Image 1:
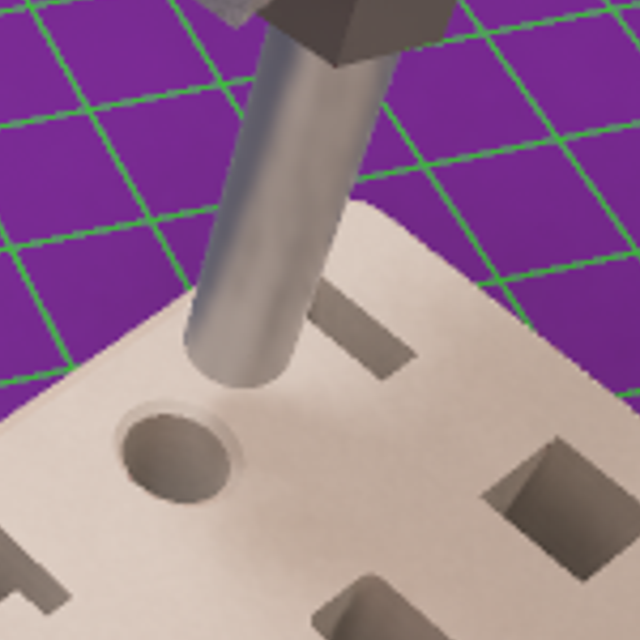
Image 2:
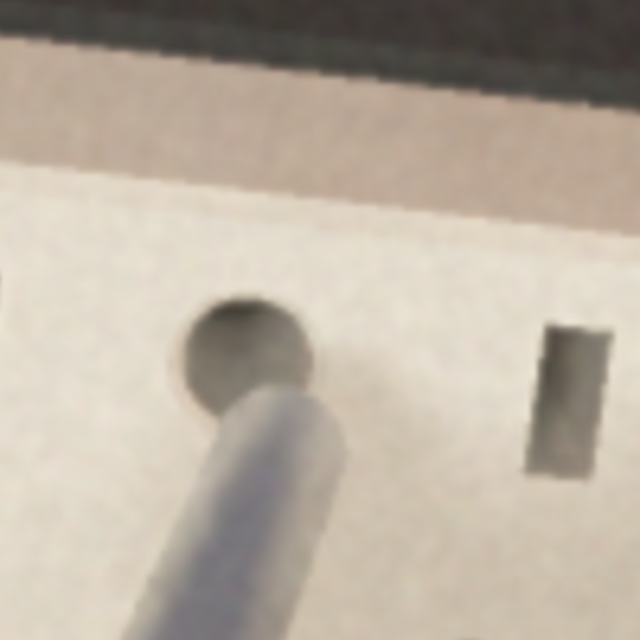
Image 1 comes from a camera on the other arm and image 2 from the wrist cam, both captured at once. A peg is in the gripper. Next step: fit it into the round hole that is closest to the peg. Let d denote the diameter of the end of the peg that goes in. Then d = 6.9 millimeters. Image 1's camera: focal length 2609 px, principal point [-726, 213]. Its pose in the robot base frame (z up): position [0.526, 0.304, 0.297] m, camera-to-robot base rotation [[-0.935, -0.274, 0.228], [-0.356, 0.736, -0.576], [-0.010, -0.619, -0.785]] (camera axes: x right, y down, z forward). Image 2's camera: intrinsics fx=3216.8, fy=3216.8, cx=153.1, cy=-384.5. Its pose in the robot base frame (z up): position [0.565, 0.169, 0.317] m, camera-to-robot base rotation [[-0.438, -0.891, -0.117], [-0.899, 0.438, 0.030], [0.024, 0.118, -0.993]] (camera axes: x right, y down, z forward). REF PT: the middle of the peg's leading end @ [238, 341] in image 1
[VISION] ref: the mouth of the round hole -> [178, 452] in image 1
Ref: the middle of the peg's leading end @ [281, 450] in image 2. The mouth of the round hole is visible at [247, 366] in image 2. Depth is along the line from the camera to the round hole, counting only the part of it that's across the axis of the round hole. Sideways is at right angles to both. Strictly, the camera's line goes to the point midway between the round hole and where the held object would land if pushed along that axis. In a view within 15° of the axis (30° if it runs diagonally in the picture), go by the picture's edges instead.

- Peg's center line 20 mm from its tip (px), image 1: [286, 190]
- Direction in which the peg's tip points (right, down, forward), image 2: [0.19, -0.10, 0.98]
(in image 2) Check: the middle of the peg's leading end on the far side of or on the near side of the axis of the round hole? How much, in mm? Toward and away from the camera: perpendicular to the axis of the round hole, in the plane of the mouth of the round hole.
Far side, 0.3 mm
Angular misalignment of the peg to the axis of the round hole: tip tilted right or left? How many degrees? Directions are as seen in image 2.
Right, 12°
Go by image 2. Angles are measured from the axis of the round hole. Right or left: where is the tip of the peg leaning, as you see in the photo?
right
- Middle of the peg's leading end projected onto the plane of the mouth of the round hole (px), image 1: [189, 444]
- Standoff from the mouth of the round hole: 12.4 mm
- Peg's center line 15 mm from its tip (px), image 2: [235, 562]
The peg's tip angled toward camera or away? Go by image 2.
away
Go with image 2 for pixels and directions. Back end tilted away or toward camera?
toward
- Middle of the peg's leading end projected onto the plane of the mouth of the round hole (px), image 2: [267, 367]
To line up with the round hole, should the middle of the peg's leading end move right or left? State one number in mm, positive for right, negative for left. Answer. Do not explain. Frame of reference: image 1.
-0.4
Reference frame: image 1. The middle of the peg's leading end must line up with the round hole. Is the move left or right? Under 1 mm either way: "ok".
ok
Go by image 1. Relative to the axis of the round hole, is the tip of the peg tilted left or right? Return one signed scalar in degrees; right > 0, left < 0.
+4
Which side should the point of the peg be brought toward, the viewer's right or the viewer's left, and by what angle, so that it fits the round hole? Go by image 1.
The viewer's left, 4°
